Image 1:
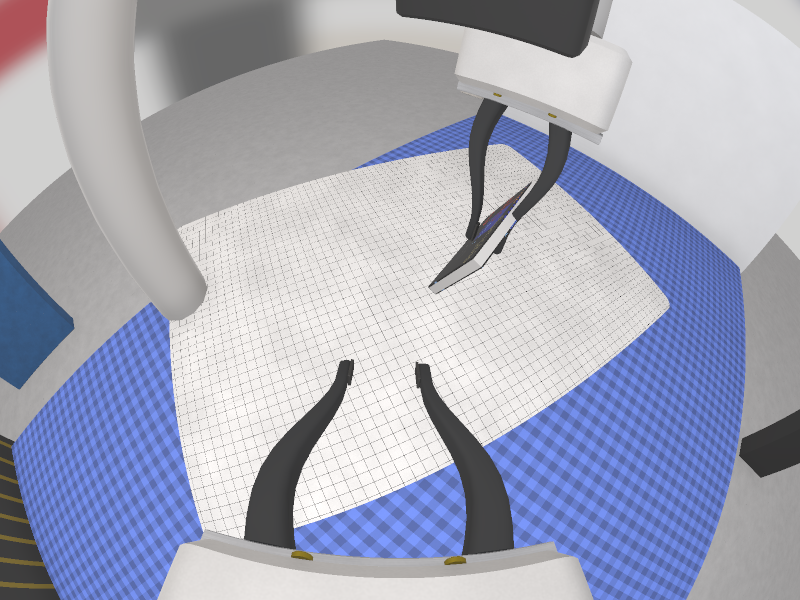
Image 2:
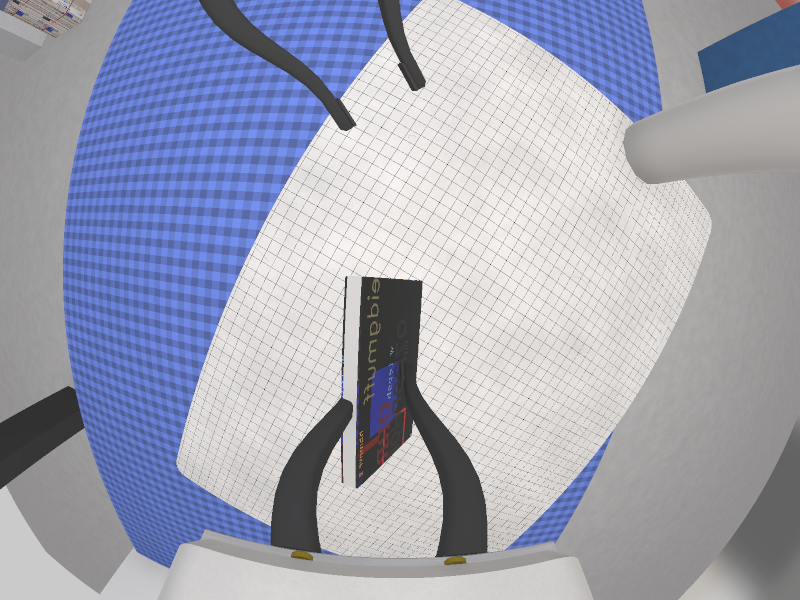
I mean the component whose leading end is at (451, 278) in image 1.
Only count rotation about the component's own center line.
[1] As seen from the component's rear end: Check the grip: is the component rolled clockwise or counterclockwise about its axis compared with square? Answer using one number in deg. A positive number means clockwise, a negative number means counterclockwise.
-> -26
